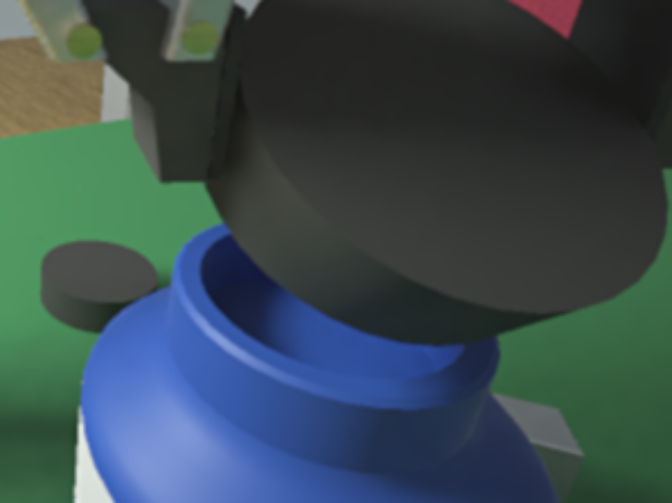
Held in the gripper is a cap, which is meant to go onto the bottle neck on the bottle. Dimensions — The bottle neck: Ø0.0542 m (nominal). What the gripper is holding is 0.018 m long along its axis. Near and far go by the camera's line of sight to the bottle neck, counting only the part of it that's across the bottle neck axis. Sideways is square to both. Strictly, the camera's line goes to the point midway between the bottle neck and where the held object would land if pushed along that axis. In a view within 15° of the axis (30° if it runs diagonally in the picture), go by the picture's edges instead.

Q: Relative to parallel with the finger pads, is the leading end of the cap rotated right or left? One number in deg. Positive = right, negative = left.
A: -5
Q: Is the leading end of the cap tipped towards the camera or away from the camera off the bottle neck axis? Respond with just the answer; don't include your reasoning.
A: away
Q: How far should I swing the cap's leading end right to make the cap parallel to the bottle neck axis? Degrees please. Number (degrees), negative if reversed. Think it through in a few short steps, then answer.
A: Leading end at (367, 166)
10 mm back along its center line: (406, 135)
If it were straight, that would be at (381, 110)
The difference has a component of 30.1 px right
At about 7.63 px/mm, that's 30.1 / 7.63 = 3.9 mm
Its tail end leans asin(3.9 / 10) = 23° that way, so its leading end points left
Answer: +23
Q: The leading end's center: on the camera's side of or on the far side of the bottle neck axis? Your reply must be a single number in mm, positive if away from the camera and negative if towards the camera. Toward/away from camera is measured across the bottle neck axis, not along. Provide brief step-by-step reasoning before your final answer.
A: Leading end at (367, 166), bottle neck at (322, 289)
Gap along the axis ≈ 28.7 mm
Pushed straight on, it lands at (332, 304)
Its miss has a component of 10.6 px towards the camera
Scale that way ≈ 3.05 px/mm
Offset = 10.6 / 3.05 = 3.5 mm
Answer: -3.5
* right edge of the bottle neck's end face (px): (493, 341)
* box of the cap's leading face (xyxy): [192, 29, 553, 346]
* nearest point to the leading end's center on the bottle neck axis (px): (355, 155)
